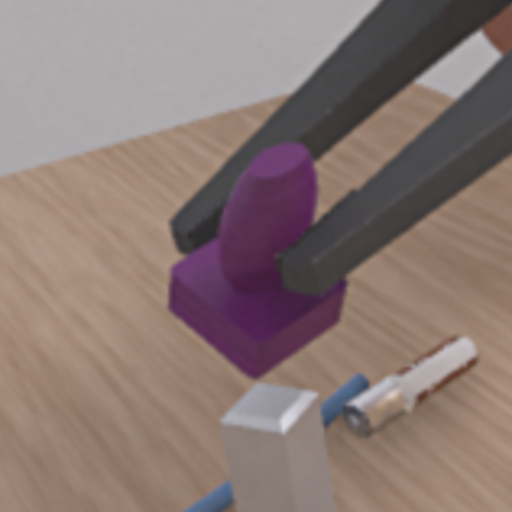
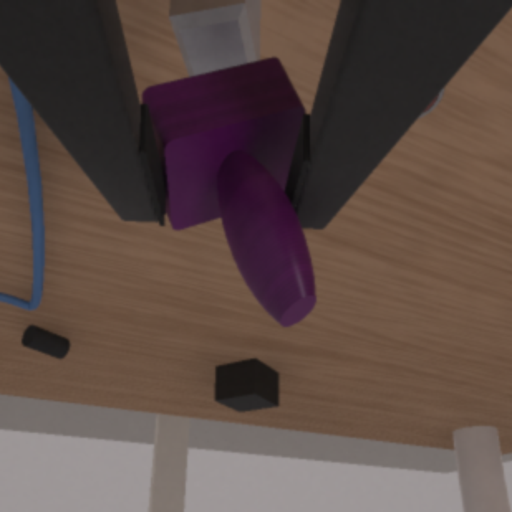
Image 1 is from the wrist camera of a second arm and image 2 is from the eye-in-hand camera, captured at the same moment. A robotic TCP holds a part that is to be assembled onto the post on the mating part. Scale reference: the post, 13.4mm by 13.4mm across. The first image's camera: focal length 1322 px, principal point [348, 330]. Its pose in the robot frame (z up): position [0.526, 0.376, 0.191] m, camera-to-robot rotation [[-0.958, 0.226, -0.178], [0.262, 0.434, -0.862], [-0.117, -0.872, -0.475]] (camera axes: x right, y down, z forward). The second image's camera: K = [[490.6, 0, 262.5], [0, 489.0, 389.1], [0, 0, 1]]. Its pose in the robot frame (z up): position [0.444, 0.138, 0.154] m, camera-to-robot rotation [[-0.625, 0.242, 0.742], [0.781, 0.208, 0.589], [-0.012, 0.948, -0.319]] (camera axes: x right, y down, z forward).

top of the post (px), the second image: [216, 54]
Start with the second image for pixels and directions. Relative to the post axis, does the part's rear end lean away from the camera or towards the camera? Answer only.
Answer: away
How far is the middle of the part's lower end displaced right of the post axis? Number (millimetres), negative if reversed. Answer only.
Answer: -0.2
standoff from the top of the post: 17.8 mm
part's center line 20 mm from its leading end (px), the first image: [266, 233]
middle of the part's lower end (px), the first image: [254, 314]
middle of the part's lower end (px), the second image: [211, 127]
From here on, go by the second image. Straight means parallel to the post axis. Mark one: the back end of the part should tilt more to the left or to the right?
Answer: left
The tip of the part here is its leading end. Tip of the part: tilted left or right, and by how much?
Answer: Left by 25°
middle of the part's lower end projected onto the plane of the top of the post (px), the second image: [215, 51]
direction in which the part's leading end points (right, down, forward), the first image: [-0.15, 0.66, 0.73]
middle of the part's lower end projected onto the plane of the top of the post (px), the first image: [269, 399]
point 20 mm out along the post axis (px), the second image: [211, 140]
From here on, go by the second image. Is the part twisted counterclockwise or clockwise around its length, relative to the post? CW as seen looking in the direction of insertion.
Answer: clockwise
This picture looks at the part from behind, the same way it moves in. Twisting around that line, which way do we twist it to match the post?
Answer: Counterclockwise.
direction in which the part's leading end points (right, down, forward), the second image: [-0.40, -0.90, 0.18]
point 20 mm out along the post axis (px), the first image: [251, 304]
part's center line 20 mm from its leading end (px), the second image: [257, 226]
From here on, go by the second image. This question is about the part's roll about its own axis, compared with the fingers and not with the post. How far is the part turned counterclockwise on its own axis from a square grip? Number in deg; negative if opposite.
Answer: -2
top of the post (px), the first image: [267, 400]
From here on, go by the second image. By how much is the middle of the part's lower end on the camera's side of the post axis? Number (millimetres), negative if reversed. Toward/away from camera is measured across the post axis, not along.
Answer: 0.5
